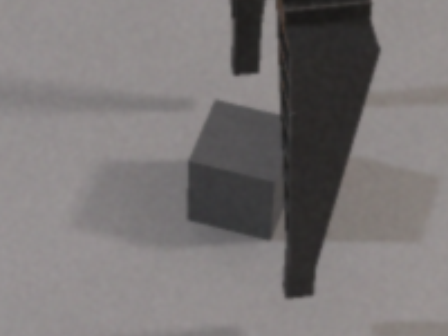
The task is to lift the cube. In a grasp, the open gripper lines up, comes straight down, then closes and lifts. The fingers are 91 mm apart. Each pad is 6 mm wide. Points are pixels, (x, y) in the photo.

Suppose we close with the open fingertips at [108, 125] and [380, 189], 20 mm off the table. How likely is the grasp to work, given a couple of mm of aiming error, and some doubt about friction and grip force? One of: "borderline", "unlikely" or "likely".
likely
